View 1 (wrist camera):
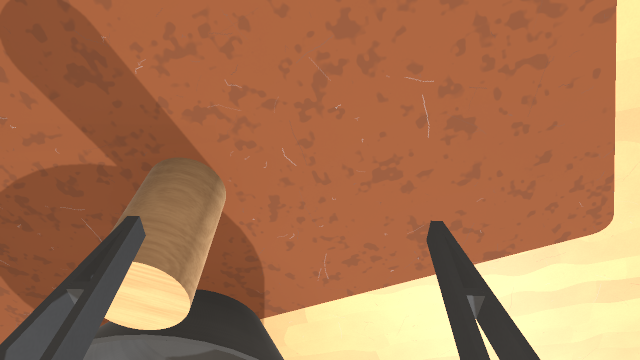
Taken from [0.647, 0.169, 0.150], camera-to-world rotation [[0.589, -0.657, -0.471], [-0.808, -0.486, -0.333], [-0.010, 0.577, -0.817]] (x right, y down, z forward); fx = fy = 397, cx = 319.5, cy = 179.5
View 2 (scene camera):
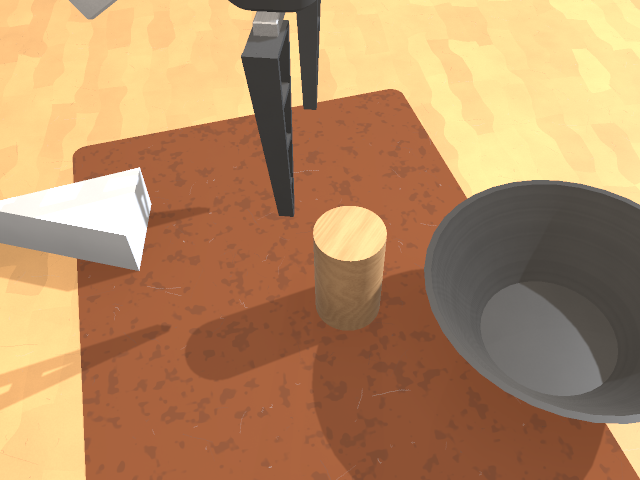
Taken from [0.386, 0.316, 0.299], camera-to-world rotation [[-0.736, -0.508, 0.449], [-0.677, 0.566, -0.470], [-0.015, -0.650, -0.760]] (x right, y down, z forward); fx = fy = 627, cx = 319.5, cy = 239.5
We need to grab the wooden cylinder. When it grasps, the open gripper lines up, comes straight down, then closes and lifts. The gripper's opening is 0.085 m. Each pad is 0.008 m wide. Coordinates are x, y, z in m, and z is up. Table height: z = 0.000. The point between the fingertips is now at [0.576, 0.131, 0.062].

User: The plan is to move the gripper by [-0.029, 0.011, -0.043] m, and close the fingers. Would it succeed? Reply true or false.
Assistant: false
